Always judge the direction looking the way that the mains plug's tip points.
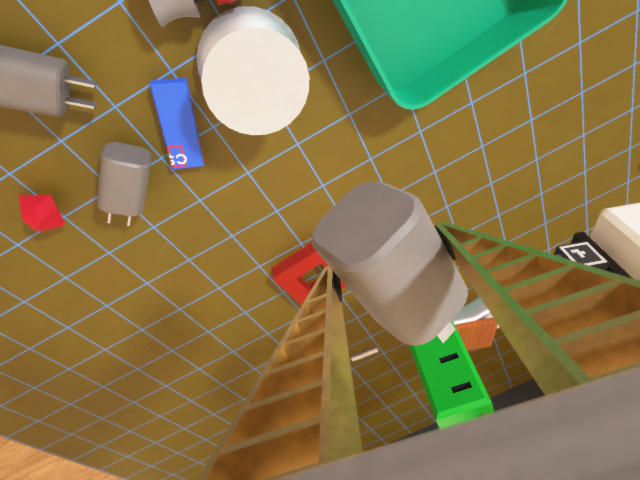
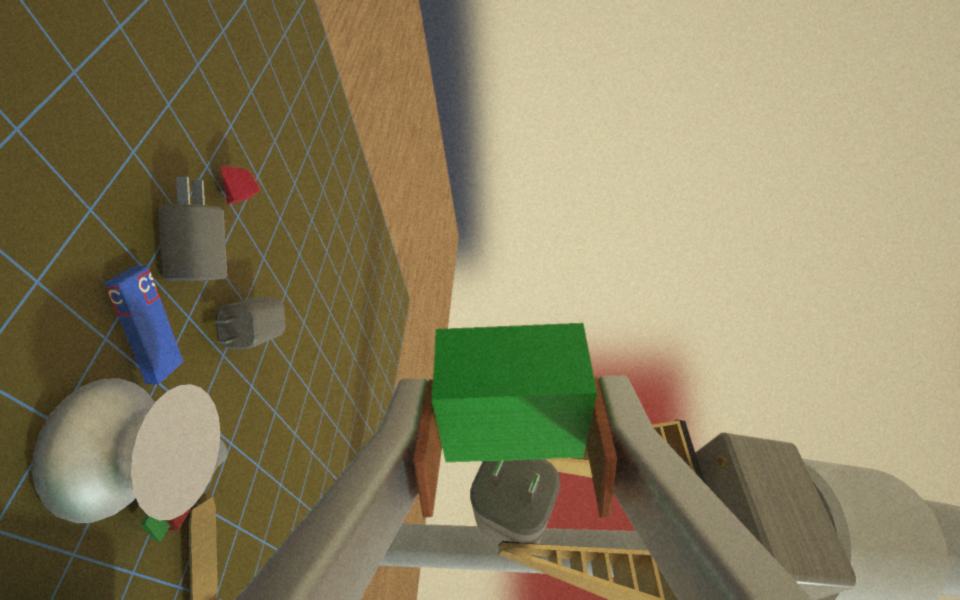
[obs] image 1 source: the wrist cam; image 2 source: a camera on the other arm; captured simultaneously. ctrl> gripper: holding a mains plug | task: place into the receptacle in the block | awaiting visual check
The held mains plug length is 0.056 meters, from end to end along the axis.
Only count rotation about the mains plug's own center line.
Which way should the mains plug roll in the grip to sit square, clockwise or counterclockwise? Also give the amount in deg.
27 degrees clockwise
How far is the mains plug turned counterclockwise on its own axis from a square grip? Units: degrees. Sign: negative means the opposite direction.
27
